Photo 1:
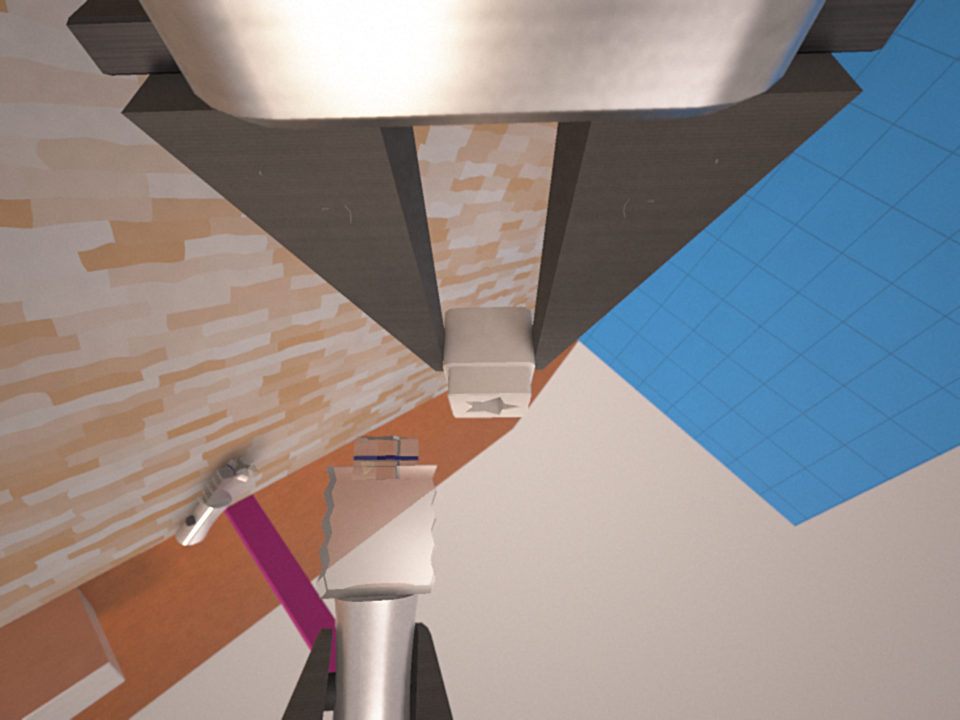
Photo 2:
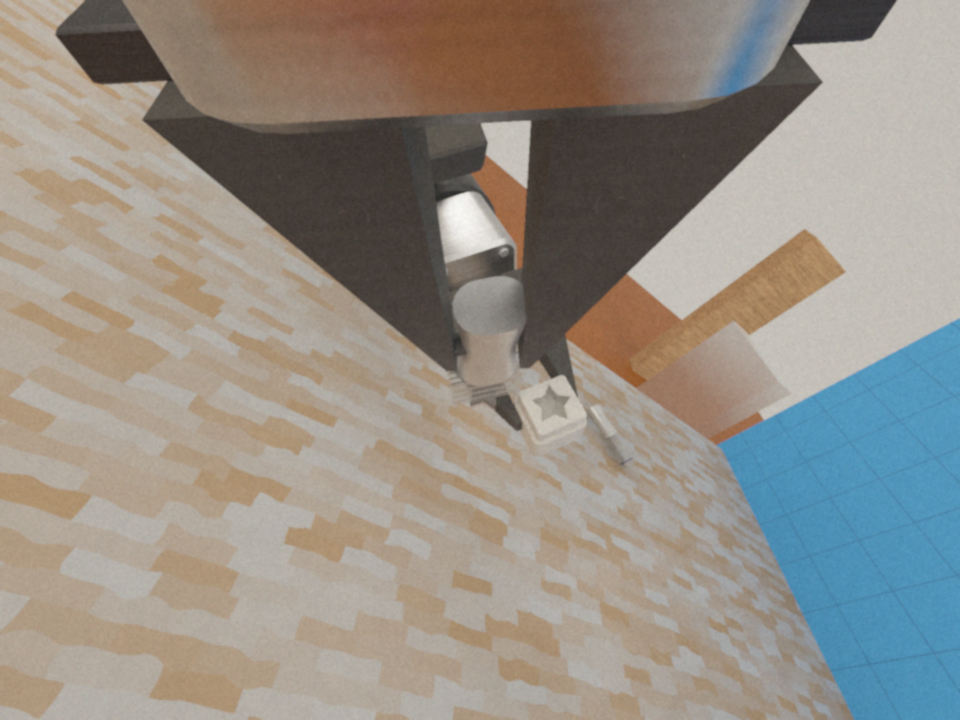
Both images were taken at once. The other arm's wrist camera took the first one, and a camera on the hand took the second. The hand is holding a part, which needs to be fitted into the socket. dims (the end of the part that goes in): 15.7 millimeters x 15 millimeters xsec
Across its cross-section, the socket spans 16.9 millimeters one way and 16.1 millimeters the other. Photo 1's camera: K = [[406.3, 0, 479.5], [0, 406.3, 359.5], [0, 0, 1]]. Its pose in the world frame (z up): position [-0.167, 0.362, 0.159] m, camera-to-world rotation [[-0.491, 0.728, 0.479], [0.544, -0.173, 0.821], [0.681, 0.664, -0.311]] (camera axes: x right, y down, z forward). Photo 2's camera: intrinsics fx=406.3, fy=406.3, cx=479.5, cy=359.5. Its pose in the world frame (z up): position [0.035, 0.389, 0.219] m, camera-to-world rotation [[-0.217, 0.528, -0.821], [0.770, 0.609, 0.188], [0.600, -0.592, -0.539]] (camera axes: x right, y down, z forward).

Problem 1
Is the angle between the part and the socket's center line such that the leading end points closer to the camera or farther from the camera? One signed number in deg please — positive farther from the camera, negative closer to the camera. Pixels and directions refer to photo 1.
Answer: -8
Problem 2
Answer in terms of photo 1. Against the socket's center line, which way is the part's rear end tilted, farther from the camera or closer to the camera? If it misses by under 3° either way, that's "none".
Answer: Farther
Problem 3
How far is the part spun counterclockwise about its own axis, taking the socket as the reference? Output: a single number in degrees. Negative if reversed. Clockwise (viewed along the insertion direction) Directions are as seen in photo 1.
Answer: -9
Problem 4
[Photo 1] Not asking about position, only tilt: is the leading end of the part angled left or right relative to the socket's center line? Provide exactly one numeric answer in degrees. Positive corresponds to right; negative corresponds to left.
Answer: -1
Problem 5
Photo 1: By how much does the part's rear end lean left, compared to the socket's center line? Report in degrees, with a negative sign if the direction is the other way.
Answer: -1
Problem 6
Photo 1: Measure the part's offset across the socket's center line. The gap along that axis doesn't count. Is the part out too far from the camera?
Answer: No
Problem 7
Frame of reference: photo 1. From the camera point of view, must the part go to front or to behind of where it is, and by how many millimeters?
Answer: To behind, 7 mm
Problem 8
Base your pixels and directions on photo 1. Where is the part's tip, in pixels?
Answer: (385, 438)
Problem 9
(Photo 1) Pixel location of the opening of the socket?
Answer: (489, 407)
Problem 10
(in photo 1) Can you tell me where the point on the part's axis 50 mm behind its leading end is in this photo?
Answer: (374, 670)
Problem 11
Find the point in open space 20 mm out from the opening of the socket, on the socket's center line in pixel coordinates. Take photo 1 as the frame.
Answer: (490, 479)
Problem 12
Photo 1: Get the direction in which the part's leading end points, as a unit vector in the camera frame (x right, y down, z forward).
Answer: [-0.01, -0.96, 0.27]
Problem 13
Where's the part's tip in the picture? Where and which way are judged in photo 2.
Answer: (483, 394)
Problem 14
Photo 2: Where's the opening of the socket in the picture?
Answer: (552, 403)
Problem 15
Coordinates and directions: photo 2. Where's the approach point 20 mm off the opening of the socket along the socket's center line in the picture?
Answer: (558, 382)
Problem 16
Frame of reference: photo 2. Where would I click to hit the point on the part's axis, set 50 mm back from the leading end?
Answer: (488, 342)
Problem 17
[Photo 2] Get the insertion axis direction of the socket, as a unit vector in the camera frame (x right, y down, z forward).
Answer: [0.04, 0.49, 0.87]
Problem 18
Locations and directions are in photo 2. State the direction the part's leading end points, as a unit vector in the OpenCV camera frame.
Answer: [-0.02, 0.37, 0.93]
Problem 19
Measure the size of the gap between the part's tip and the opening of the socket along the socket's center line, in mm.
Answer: 11 mm
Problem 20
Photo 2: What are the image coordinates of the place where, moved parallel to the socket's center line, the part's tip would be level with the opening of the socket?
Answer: (484, 405)
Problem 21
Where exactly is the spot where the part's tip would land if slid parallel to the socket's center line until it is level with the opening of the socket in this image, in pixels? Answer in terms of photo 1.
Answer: (389, 396)
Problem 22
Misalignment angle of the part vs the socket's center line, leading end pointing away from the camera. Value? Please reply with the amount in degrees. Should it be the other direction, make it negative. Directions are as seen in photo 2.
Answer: 7
